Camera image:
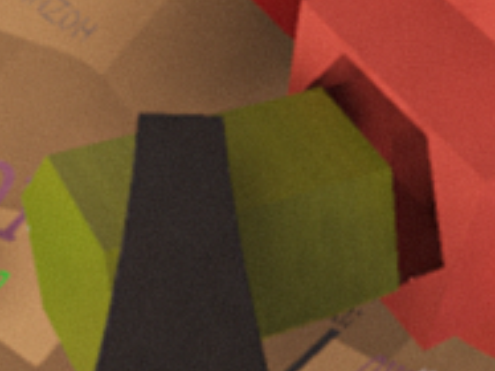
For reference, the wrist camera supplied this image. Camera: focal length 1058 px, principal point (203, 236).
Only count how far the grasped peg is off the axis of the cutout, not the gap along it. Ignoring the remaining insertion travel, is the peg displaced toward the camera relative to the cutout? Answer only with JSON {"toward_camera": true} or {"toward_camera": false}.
{"toward_camera": false}
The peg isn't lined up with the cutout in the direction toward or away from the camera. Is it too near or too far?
Too far
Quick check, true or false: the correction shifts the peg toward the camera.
True
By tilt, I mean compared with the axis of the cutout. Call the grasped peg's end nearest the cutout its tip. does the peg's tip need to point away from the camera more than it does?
no
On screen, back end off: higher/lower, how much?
Higher, 5°
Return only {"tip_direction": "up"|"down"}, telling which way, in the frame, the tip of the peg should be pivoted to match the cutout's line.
{"tip_direction": "up"}
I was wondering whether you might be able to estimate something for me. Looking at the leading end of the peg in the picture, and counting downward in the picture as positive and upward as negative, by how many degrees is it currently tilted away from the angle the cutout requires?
+5°
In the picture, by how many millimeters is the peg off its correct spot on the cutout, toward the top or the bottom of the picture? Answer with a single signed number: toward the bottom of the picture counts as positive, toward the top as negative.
+1.9 mm
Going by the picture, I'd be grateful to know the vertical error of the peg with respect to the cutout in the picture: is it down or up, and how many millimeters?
Down, 1.9 mm
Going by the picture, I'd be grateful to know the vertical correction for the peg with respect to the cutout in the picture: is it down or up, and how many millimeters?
Up, 1.9 mm
